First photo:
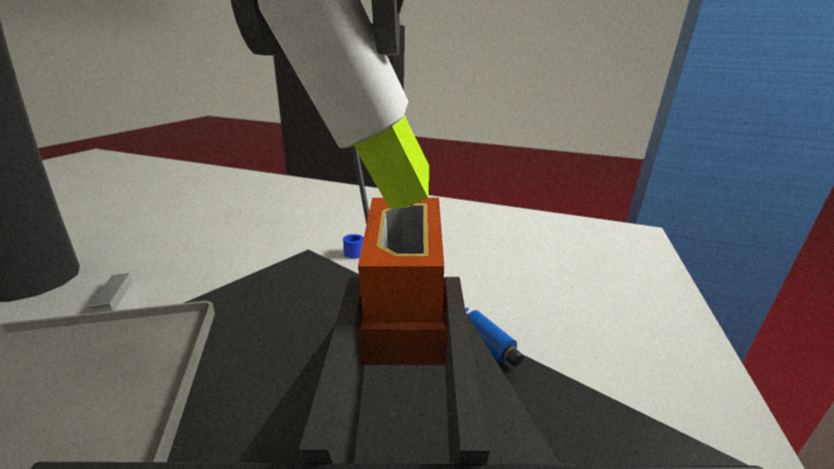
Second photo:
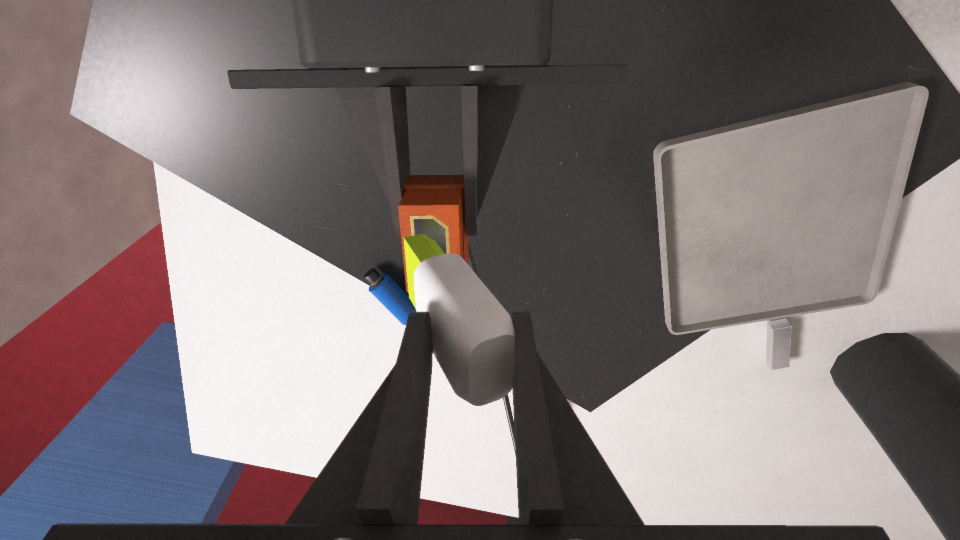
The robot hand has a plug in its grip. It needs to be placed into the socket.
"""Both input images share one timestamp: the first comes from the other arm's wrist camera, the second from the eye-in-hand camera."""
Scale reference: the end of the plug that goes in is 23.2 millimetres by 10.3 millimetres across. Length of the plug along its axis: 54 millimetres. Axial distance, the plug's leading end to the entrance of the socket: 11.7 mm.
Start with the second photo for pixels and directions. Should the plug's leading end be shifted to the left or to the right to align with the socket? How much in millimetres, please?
2.0 mm right

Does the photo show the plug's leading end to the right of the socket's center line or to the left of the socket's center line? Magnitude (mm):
2.0 mm left
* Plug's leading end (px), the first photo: (410, 188)
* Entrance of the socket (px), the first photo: (403, 227)
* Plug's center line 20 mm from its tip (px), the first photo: (372, 116)
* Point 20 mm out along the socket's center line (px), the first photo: (401, 158)
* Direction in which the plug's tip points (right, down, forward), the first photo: [0.44, 0.80, 0.40]
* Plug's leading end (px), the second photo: (421, 264)
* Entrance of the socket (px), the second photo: (431, 250)
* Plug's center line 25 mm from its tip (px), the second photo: (449, 306)
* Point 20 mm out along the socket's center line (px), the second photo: (424, 275)
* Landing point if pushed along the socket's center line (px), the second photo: (425, 250)
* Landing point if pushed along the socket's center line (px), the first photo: (411, 227)
